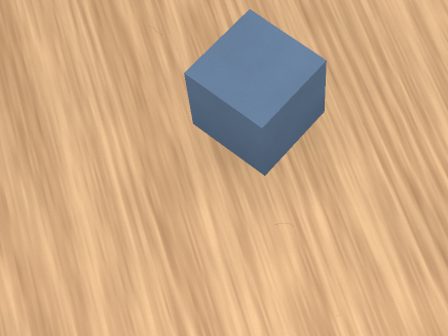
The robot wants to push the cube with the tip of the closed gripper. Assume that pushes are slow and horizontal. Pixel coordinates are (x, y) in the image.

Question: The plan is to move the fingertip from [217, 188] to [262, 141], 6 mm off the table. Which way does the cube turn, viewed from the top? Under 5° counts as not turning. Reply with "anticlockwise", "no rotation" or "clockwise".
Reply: anticlockwise
